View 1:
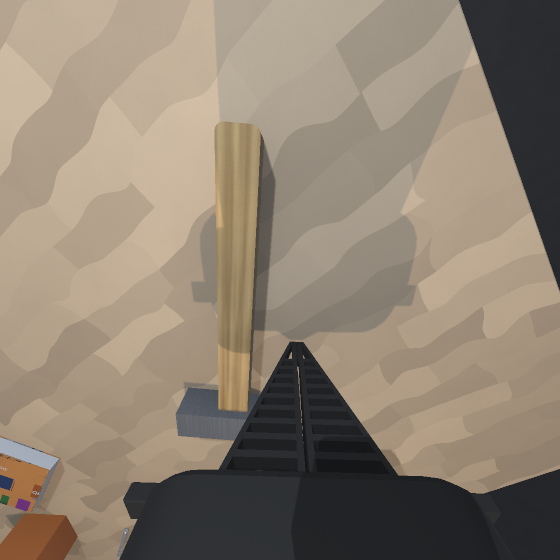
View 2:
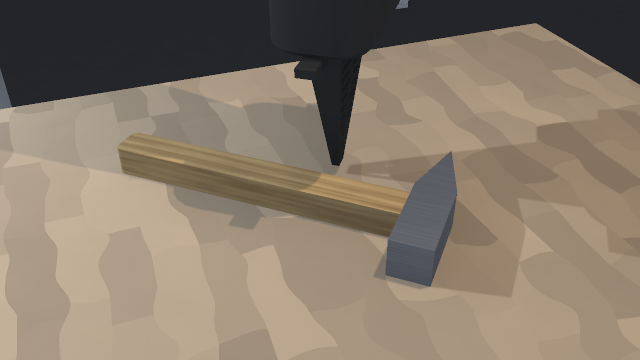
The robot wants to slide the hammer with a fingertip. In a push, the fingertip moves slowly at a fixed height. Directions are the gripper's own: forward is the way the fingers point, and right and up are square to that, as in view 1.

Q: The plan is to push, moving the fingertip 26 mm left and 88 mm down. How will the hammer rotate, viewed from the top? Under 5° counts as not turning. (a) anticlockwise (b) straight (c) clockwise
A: c
